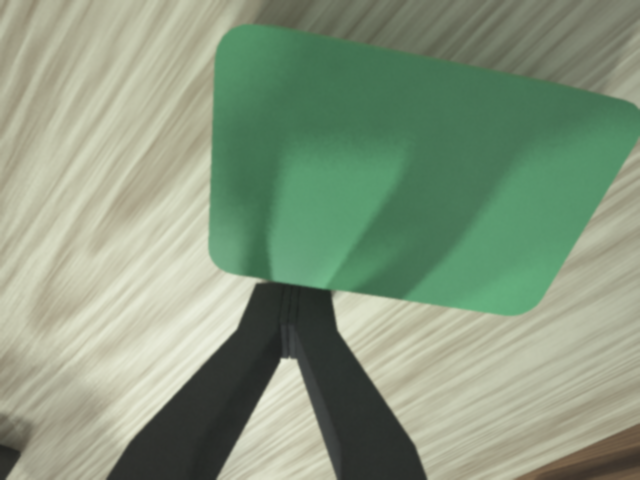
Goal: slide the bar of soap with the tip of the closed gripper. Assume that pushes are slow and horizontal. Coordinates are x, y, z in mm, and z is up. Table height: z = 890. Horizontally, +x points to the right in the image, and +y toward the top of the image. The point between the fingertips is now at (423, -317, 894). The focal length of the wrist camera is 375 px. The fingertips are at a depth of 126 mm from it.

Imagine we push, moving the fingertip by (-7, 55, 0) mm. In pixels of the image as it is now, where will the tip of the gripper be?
(257, 133)

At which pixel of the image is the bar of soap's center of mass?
(395, 178)

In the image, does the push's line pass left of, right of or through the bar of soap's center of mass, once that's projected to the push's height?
Left of it

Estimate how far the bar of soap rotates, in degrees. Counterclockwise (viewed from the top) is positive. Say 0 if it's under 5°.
-38

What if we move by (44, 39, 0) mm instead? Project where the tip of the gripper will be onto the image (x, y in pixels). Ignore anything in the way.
(444, 191)
